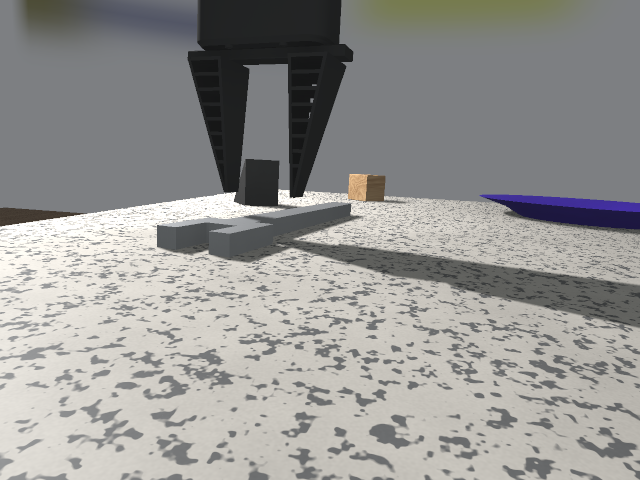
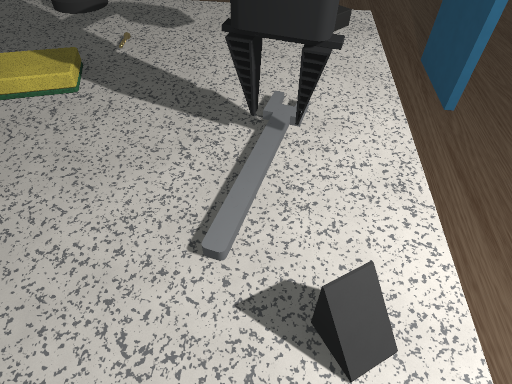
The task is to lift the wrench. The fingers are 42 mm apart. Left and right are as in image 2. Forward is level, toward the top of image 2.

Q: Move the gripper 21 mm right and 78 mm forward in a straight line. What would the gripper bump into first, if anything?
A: Nothing
